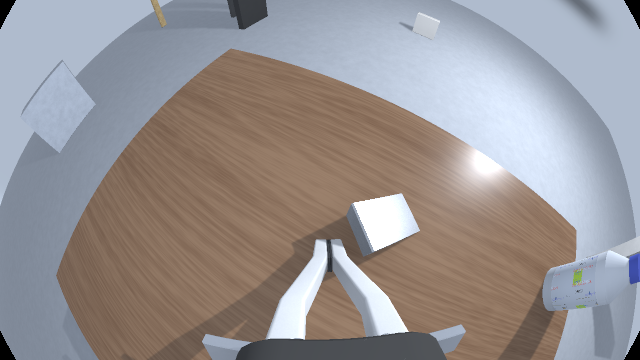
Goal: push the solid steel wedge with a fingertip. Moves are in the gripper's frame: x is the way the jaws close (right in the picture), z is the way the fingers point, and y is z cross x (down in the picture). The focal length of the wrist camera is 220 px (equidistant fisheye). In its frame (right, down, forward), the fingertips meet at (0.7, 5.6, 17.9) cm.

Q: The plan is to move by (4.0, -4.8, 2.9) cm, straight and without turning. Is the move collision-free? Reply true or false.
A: false
